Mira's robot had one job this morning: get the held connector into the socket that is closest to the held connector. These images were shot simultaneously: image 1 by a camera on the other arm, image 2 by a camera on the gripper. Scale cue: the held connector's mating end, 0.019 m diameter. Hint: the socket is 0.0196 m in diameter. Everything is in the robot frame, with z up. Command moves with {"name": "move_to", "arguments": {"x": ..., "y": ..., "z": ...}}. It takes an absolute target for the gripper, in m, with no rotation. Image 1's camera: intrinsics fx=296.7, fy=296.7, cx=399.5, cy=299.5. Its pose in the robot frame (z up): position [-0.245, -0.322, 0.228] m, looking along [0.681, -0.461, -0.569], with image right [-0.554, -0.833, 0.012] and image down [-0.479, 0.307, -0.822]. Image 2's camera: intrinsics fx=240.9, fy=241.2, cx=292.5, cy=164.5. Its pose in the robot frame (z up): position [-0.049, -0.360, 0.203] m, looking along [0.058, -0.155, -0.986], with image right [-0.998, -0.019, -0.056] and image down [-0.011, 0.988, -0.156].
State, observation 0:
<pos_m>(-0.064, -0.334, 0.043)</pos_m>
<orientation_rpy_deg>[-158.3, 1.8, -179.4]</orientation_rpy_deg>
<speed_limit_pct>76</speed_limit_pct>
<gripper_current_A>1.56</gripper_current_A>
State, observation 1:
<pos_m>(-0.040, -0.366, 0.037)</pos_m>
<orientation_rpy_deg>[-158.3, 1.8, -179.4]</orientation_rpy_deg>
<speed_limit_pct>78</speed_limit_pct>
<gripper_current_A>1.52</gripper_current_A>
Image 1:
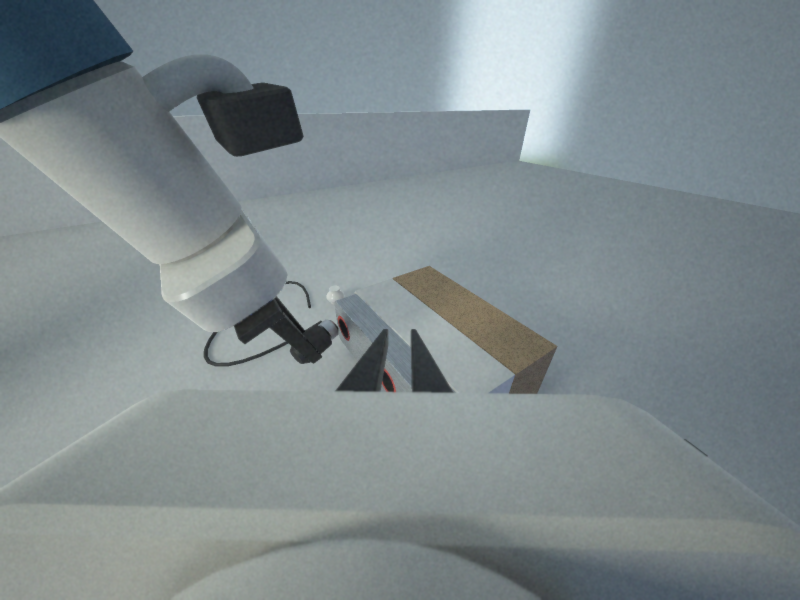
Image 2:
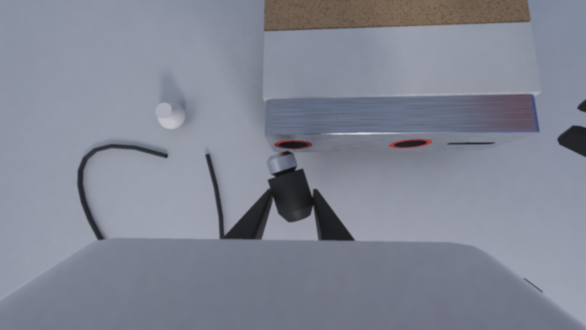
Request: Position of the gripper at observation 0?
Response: (-0.064, -0.334, 0.043)
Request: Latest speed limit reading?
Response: 78%
